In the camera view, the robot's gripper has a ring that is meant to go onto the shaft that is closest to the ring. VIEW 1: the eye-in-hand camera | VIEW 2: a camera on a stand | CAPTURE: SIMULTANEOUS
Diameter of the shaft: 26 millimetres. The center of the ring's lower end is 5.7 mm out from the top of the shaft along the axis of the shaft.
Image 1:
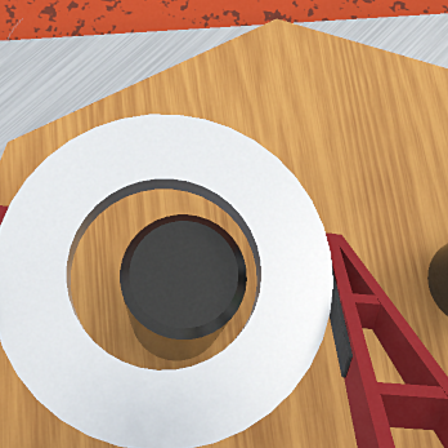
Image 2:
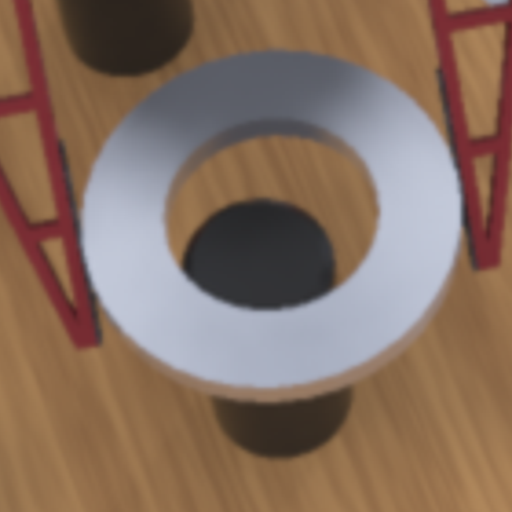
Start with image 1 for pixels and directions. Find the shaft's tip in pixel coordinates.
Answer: [184, 273]
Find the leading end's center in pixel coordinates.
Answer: [164, 277]
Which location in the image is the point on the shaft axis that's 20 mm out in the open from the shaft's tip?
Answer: [188, 249]
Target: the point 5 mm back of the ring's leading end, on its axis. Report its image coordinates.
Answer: [164, 271]
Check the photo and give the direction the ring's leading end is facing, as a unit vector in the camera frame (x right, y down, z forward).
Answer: [-0.08, 0.28, 0.96]
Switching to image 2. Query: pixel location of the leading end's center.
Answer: [274, 229]
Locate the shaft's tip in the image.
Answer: [257, 261]
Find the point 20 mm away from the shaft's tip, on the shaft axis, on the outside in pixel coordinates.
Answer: [246, 205]
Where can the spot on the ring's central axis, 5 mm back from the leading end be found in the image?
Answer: [272, 215]
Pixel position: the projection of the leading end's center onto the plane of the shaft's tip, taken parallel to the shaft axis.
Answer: [277, 245]
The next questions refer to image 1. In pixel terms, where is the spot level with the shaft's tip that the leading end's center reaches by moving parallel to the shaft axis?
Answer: [164, 282]
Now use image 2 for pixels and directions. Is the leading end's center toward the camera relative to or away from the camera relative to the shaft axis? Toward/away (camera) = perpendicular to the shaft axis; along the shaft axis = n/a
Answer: Away
